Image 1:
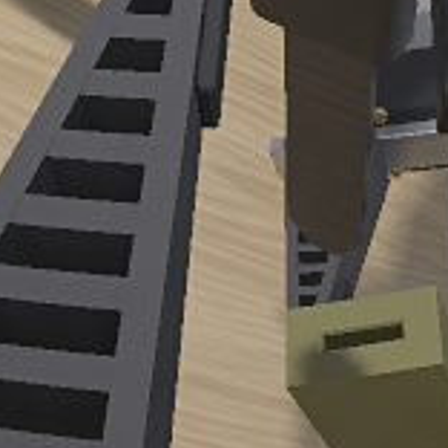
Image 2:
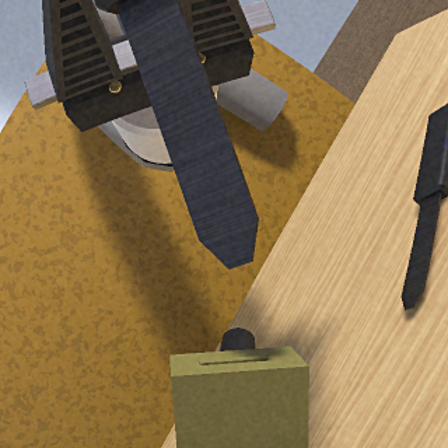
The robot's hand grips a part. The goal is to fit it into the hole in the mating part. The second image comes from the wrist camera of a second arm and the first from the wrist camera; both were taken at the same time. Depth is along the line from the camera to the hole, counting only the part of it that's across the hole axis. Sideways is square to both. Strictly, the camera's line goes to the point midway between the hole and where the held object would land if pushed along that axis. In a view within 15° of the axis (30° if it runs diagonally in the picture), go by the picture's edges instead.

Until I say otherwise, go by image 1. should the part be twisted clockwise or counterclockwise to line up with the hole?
counterclockwise
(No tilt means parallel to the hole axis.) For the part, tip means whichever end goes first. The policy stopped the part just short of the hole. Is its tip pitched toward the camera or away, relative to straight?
Its tip is pitched away from the camera.
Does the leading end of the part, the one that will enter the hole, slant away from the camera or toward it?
away
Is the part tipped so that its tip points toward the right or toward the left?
Its tip points toward the left.
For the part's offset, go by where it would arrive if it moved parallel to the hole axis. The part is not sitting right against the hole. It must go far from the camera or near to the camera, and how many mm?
Near to the camera, by 7 mm.
